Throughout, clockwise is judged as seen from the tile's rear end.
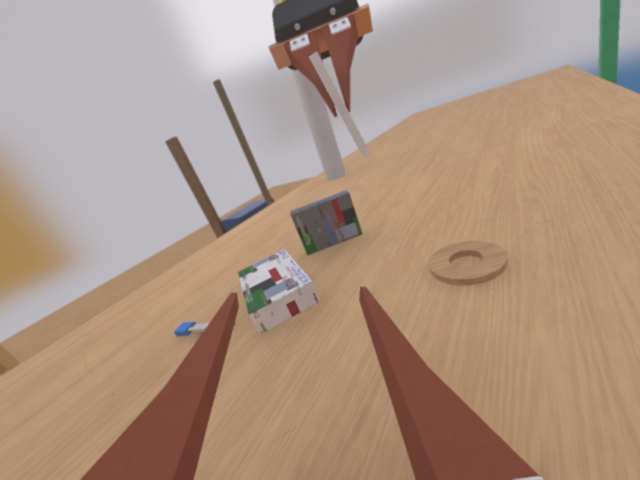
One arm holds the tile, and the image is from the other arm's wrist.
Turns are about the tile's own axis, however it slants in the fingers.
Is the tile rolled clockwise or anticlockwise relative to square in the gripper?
Clockwise
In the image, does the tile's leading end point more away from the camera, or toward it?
Toward
